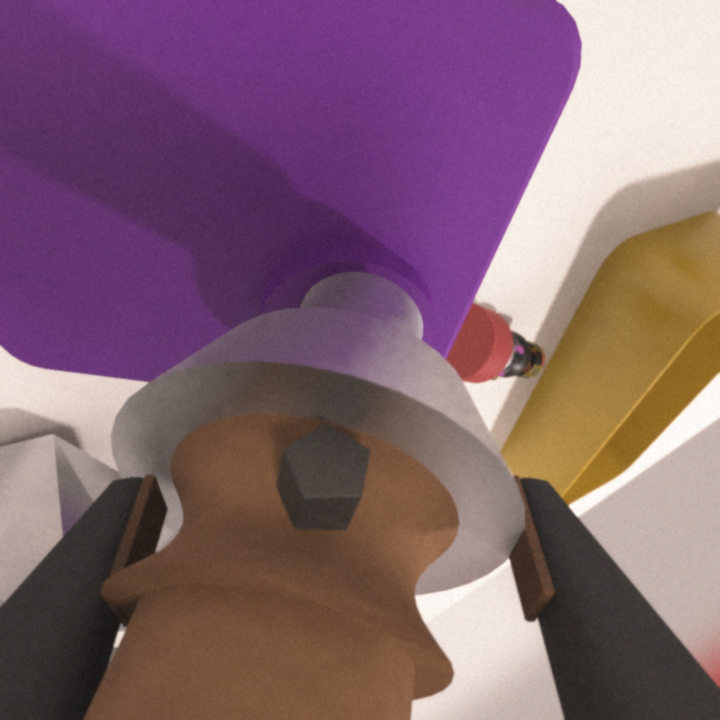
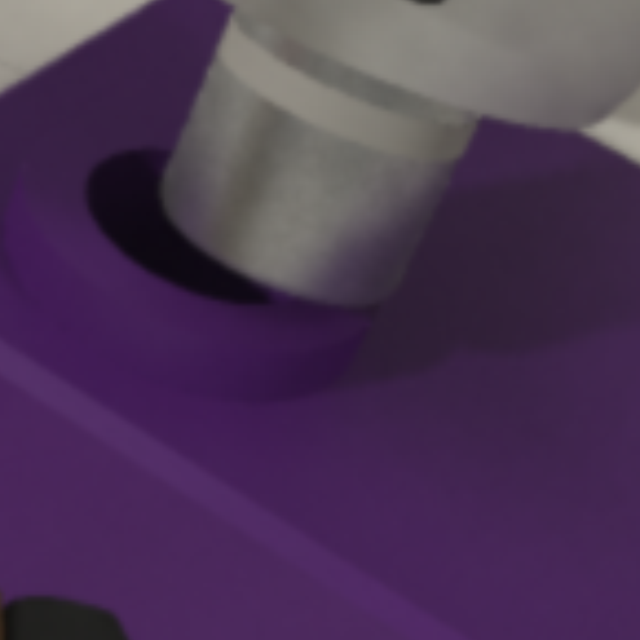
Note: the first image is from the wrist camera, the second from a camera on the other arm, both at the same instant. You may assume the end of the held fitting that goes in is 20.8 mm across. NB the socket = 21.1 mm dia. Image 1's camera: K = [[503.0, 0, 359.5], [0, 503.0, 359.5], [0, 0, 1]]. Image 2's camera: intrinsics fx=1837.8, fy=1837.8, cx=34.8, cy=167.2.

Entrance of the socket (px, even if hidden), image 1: (347, 337)
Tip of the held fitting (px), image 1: (361, 321)
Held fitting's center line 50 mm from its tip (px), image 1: (275, 643)
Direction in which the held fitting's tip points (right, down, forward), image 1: [0.17, -0.68, 0.71]
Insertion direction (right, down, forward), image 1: [-0.03, -0.69, 0.72]
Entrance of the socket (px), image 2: (204, 223)
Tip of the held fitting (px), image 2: (274, 240)
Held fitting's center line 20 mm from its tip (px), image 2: (375, 20)
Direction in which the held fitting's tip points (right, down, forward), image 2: [-0.34, 0.87, 0.35]
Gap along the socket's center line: 2.7 mm
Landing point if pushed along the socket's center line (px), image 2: (263, 266)
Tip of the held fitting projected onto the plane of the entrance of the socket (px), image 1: (361, 311)
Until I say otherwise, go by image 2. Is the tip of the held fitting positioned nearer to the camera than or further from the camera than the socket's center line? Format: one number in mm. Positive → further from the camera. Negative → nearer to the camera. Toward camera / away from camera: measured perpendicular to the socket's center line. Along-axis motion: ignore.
-2.4
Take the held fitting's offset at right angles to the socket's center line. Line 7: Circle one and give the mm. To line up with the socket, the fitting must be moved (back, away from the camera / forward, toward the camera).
Back, away from the camera, 2.4 mm
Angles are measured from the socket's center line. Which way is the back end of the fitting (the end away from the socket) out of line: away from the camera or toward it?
Away from the camera
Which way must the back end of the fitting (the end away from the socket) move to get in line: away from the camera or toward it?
Toward it
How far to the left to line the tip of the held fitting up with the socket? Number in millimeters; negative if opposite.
5.9
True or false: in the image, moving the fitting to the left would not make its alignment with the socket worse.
True
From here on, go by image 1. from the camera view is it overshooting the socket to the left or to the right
to the right
